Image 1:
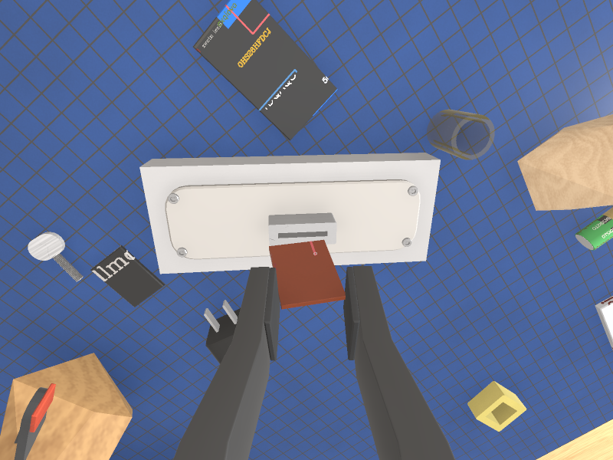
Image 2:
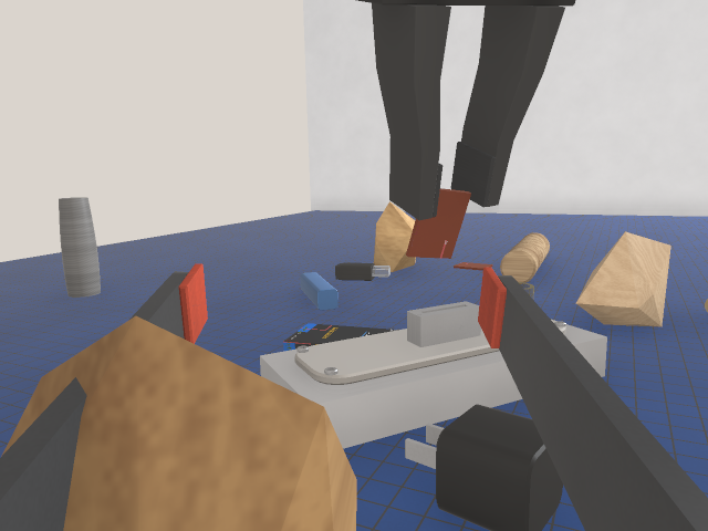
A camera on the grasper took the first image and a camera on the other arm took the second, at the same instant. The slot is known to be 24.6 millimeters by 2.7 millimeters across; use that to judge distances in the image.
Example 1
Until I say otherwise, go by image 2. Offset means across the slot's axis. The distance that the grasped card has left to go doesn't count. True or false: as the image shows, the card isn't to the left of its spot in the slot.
False
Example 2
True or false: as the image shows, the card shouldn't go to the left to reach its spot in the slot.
True
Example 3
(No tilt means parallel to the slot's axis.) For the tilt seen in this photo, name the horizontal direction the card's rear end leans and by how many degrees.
Right, 16°
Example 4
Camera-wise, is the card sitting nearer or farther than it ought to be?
farther
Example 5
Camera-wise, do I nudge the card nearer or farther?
nearer
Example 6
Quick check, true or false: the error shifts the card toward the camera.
False
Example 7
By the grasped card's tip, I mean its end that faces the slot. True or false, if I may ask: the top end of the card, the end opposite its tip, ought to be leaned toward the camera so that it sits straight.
False
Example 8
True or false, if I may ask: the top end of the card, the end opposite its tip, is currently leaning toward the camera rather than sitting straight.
True
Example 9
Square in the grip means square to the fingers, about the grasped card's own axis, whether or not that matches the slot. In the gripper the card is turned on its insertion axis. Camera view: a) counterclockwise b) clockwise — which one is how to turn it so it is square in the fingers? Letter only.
a
